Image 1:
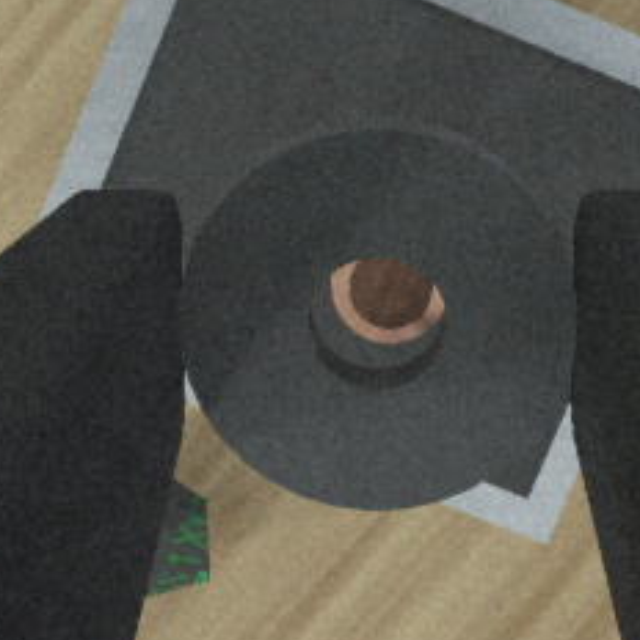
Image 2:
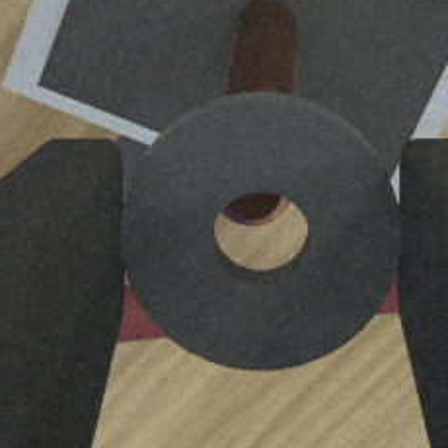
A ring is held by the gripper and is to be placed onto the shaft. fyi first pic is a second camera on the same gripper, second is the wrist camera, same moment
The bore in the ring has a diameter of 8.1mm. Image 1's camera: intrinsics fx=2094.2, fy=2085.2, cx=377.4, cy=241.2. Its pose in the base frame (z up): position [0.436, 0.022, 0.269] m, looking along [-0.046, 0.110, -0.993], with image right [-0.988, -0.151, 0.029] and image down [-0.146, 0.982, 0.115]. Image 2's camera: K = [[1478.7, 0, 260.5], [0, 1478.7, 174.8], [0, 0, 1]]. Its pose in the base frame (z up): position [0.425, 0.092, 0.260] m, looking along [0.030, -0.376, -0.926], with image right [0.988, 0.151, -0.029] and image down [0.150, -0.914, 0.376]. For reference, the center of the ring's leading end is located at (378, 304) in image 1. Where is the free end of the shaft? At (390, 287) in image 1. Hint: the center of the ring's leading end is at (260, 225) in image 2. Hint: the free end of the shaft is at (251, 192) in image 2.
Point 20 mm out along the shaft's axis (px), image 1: (403, 338)
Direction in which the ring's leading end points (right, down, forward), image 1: [0.00, -0.25, 0.97]
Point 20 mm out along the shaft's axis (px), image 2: (243, 292)
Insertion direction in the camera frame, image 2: [0.03, -0.38, 0.93]
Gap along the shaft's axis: 7 mm
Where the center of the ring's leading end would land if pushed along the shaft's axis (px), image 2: (263, 192)
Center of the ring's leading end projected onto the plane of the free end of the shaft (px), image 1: (374, 288)

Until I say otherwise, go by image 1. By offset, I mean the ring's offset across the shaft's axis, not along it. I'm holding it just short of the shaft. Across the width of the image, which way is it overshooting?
To the left.

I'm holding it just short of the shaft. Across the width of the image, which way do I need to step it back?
To the right.

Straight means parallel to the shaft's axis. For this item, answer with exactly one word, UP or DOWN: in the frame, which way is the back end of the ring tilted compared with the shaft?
DOWN

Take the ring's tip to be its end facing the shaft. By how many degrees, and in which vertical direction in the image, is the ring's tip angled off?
7.7° up
